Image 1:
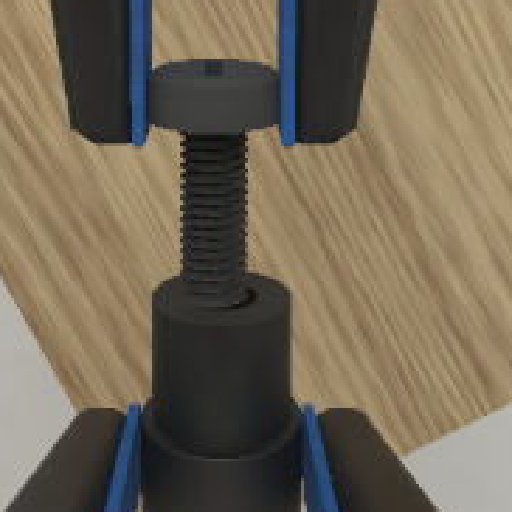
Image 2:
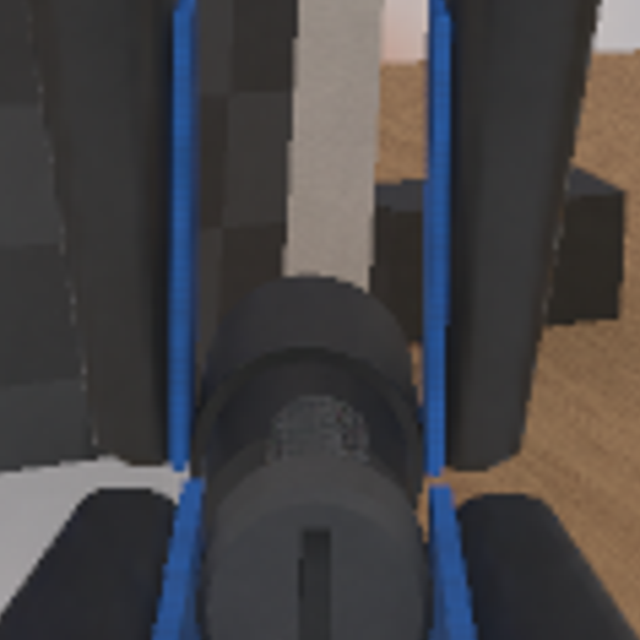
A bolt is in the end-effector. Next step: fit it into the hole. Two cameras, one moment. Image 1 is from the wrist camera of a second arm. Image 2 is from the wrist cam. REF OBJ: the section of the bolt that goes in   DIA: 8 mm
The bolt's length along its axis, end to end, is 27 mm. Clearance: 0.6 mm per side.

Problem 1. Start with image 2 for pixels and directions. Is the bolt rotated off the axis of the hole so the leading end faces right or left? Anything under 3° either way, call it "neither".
neither

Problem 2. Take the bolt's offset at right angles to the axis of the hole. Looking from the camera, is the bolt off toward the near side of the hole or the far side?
Near side

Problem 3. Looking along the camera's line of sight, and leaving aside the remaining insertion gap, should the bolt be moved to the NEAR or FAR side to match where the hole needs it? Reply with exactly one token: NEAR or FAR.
FAR

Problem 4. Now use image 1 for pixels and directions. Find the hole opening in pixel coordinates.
(221, 295)

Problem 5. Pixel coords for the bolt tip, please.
(213, 295)

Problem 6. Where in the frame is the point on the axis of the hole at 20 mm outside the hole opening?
(221, 142)

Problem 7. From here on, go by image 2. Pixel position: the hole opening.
(305, 543)

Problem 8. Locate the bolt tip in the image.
(317, 443)

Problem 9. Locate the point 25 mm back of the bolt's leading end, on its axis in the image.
(315, 595)

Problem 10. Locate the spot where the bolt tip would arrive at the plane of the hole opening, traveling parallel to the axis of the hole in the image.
(317, 423)

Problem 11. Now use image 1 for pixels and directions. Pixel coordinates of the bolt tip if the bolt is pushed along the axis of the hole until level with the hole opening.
(213, 328)
